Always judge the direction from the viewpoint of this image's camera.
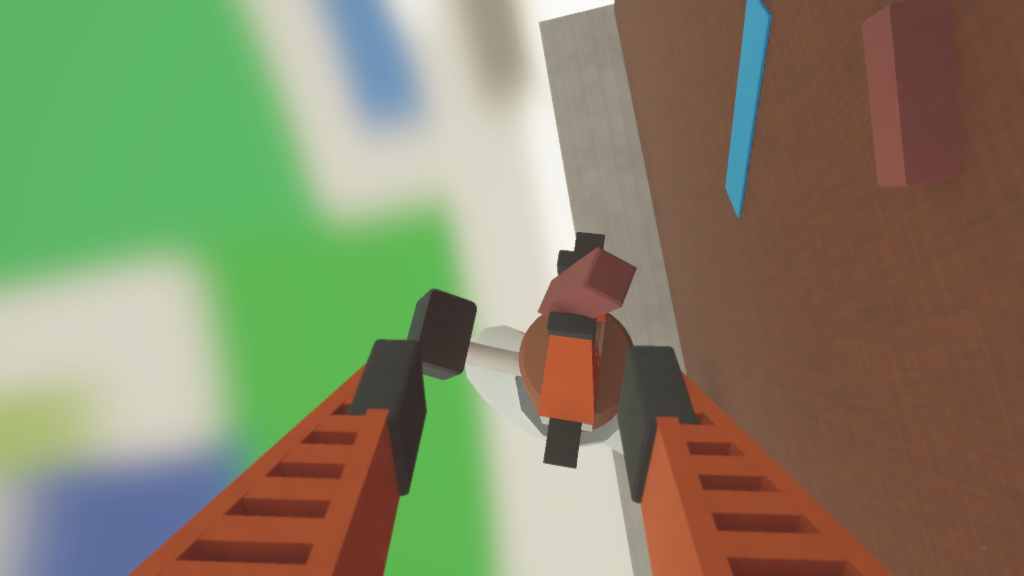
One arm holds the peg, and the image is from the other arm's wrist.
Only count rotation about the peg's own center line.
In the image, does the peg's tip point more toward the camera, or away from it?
toward

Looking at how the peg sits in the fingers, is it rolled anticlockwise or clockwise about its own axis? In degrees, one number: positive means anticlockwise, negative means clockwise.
-13

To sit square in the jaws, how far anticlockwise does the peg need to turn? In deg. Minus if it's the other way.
13
